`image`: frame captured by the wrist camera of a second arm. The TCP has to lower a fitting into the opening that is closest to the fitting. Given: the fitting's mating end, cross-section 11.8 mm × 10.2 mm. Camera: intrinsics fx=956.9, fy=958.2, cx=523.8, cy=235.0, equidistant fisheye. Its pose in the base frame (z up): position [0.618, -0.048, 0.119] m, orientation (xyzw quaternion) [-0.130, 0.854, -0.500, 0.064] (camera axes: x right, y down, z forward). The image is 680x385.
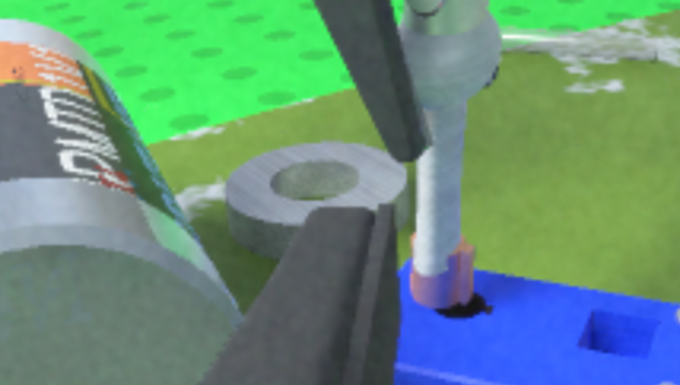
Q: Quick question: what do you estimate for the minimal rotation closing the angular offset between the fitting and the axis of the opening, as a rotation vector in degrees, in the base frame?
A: [4, 5, 0]

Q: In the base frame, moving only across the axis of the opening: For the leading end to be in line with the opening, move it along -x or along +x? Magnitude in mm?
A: -x, 4 mm

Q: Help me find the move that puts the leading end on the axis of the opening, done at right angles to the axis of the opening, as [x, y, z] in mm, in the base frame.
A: [-4.1, -1.2, 0.0]

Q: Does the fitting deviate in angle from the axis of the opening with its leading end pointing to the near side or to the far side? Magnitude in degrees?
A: Far side, 6°

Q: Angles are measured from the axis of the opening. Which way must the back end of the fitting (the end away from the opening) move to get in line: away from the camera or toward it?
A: Away from the camera

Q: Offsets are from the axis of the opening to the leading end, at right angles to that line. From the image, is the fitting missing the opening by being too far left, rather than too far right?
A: Yes

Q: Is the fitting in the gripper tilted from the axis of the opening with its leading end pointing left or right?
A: Left

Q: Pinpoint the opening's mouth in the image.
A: (459, 304)

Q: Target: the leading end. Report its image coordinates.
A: (437, 292)

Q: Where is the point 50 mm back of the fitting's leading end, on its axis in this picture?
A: (444, 52)

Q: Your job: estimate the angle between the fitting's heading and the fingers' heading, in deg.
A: 23°

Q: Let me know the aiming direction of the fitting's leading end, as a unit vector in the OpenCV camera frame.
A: [-0.07, 0.82, 0.57]

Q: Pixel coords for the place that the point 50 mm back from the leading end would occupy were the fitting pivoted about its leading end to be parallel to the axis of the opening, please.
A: (430, 41)

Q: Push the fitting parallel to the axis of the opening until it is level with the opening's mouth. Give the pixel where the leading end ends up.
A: (437, 303)

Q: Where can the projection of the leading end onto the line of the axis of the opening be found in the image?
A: (459, 293)
